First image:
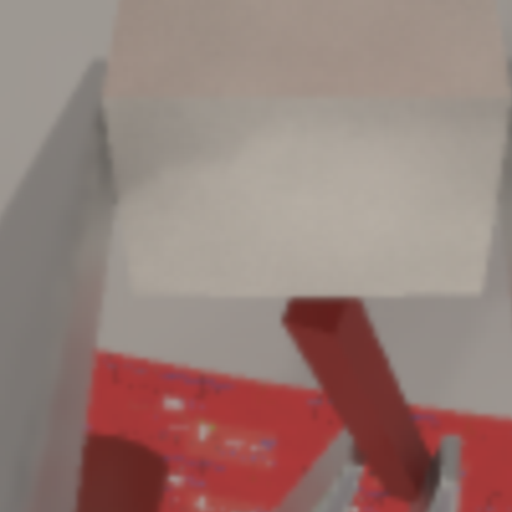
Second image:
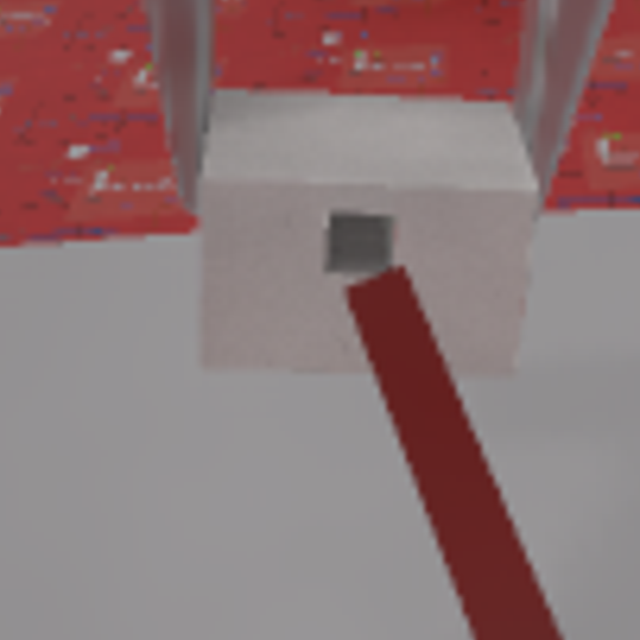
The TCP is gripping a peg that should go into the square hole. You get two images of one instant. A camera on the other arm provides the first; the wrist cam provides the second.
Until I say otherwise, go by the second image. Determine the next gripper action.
Swing the peg's rear end 10.4 degrees to the left and 14.2 degrees nearer to the camera, pivoting on its tip. Twist it 21.8 degrees clockwise, as seen from its rear end. Move the peg 2.0 mm to the left and 1.2 mm nearer to the camera. Then push it straight in.
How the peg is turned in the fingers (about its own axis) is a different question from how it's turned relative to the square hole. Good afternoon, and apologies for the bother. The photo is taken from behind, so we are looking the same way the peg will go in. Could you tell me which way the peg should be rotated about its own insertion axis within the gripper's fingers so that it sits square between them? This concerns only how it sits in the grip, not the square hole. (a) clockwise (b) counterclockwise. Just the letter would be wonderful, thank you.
a
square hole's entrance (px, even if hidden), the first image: [300, 243]
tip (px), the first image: [317, 302]
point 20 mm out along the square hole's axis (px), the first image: [300, 340]
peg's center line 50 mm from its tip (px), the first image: [382, 426]
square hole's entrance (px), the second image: [360, 245]
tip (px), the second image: [382, 299]
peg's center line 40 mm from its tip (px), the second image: [485, 558]
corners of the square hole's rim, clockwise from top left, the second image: [328, 213], [395, 216], [390, 276], [325, 274]
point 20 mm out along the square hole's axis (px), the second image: [366, 320]
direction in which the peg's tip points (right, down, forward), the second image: [-0.33, -0.69, 0.64]
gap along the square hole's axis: 12.8 mm
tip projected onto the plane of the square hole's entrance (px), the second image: [377, 252]
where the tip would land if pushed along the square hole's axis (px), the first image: [318, 237]
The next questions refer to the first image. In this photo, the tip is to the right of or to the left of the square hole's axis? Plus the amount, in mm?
right, 2.1 mm
